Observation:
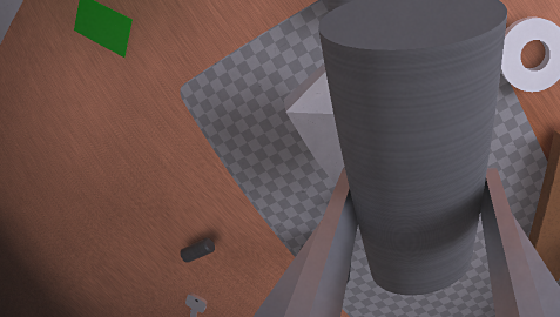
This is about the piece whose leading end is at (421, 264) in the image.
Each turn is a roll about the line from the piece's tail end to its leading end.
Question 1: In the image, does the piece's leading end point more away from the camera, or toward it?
away
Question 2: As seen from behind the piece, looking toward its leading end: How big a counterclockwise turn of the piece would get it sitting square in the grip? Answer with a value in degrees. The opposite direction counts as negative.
-15.3
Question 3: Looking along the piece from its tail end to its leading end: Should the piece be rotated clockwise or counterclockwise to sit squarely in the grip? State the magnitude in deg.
15.3 degrees clockwise
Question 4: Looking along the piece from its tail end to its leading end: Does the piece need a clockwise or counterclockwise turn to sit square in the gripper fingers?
clockwise
